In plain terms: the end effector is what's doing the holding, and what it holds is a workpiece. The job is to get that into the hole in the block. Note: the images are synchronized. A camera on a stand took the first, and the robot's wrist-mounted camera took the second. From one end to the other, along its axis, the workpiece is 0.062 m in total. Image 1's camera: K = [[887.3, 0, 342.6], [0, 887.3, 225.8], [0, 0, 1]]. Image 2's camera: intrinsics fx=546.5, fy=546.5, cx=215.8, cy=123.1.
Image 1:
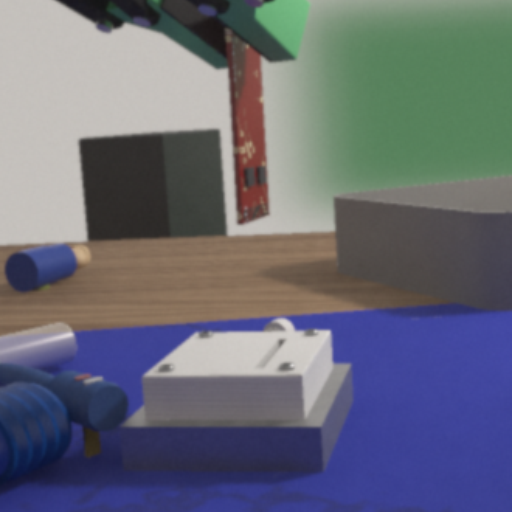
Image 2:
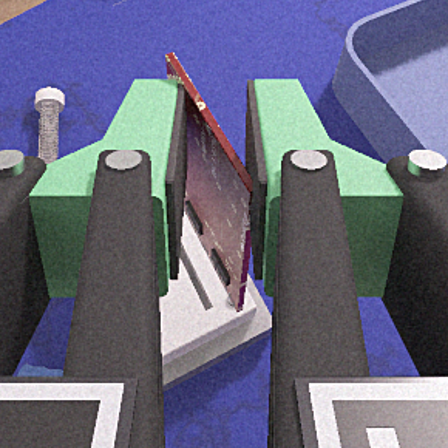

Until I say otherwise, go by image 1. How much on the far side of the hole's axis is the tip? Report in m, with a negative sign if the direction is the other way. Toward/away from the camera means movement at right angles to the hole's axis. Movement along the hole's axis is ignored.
-0.0143
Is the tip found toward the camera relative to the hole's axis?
yes
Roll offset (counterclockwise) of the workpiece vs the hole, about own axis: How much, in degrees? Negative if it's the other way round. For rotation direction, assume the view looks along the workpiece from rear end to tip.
0
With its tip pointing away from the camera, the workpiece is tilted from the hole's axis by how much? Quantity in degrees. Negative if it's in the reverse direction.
-2
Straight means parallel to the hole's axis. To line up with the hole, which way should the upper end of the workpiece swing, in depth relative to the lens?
Toward the lens
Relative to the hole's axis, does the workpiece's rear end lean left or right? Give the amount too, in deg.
right, 1°
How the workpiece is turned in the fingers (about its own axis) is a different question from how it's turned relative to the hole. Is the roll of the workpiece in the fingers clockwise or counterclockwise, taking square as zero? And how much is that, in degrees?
counterclockwise, 27°
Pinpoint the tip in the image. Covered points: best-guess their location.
x=254, y=220
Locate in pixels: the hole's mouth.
x=271, y=352
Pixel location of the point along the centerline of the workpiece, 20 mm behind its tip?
x=250, y=149
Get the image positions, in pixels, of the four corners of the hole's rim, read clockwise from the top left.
x=278, y=339, x=287, y=339, x=263, y=368, x=253, y=368
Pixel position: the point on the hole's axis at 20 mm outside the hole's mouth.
x=267, y=288
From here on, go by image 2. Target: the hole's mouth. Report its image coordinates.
x=187, y=264
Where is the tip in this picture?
x=210, y=256
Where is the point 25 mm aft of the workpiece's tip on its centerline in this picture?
x=209, y=213
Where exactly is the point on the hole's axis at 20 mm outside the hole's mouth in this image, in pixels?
x=185, y=242
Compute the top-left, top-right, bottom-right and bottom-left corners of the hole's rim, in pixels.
x=164, y=224, x=171, y=221, x=213, y=306, x=205, y=310
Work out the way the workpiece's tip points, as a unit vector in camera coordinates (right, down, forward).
[0.00, 0.58, 0.82]
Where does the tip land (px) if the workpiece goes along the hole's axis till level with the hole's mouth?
x=209, y=301
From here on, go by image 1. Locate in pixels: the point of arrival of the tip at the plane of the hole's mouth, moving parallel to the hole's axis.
x=264, y=366
